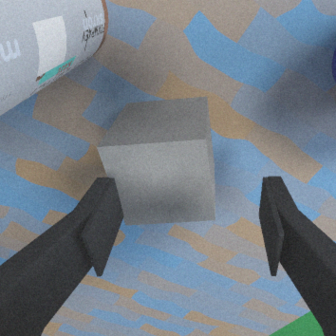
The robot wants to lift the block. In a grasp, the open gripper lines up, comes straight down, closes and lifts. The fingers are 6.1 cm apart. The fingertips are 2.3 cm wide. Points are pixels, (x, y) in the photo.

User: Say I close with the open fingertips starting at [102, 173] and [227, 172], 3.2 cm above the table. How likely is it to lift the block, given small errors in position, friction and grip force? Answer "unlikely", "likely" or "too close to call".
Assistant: likely
